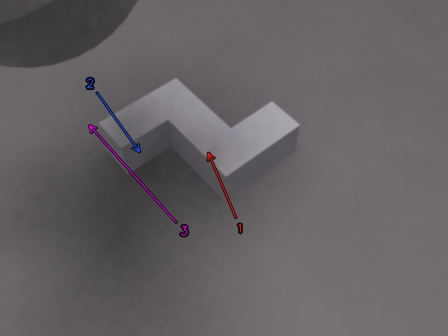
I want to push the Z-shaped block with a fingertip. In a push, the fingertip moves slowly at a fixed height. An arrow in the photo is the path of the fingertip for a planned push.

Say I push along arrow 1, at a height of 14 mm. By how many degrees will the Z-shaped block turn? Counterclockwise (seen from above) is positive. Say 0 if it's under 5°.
0

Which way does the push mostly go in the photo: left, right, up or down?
up

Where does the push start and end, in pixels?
From [235, 217] to [208, 153]
